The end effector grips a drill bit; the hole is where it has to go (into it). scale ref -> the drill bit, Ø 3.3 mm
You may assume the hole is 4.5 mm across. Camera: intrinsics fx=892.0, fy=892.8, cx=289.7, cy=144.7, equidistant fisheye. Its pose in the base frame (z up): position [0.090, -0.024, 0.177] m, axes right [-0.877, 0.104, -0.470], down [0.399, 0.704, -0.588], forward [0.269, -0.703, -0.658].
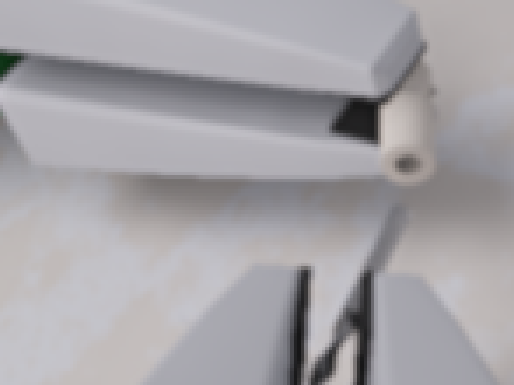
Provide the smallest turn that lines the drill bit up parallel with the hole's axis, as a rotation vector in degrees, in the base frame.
[-10, 0, 16]
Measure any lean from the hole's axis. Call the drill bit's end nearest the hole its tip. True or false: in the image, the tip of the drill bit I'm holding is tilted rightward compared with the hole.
True
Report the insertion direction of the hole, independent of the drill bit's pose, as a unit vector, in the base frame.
[-0.16, -0.98, -0.11]
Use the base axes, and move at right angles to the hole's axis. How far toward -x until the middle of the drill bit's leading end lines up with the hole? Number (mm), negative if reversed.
+1
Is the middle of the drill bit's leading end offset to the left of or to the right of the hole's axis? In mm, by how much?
left, 1 mm
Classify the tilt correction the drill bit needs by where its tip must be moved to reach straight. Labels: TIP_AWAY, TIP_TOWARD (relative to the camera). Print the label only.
TIP_TOWARD
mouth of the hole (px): (407, 164)
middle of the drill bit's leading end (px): (402, 211)
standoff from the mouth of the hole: 10 mm
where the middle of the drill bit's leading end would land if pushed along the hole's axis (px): (402, 165)
